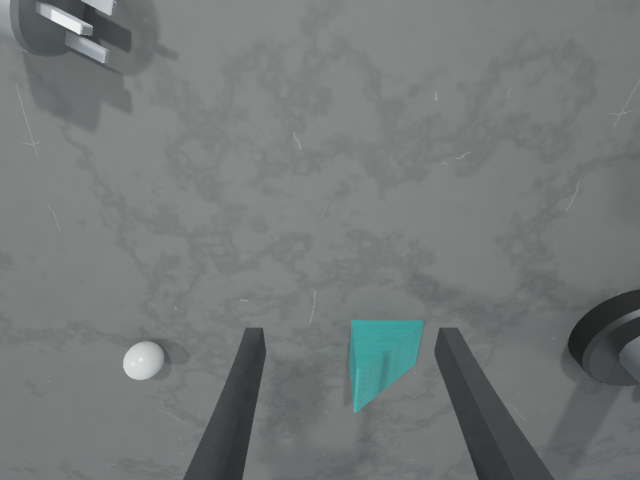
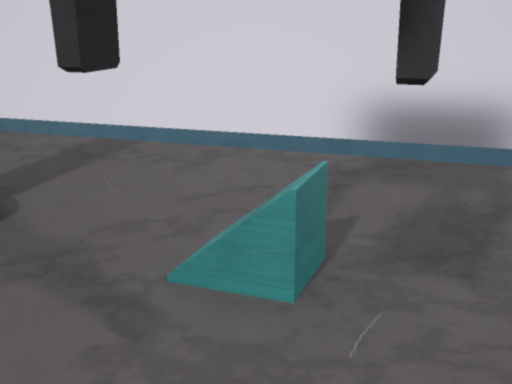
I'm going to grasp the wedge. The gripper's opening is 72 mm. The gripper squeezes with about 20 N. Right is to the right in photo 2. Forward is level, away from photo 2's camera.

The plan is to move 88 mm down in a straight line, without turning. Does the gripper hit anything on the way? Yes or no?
No
